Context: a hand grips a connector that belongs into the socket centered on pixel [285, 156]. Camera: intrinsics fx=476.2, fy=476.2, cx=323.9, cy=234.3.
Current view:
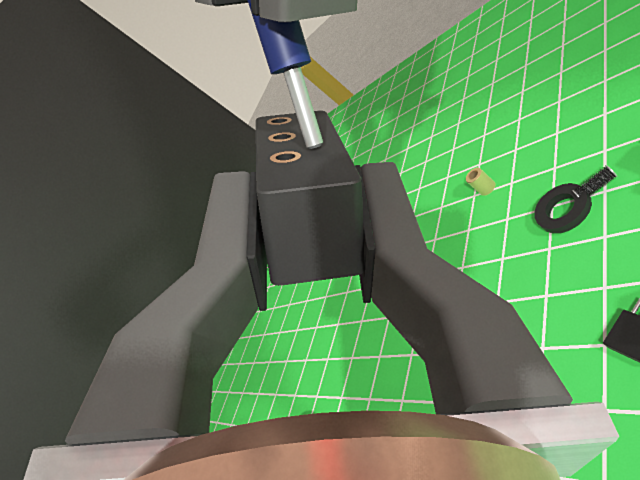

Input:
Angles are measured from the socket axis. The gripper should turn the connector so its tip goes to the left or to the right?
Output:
So the tip goes to the left.
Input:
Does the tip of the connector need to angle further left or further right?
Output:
Further left
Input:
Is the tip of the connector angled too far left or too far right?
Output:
Too far right
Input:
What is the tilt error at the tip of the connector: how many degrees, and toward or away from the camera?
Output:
17° toward the camera
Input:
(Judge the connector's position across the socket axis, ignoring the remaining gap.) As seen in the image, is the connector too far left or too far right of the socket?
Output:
Too far right
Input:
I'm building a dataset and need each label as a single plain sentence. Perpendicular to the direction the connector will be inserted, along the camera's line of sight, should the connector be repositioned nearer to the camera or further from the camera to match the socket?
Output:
It should be repositioned nearer to the camera.
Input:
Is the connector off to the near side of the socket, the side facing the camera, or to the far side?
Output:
far
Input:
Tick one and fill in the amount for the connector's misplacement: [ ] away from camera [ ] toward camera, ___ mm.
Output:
Away from camera, 2.7 mm
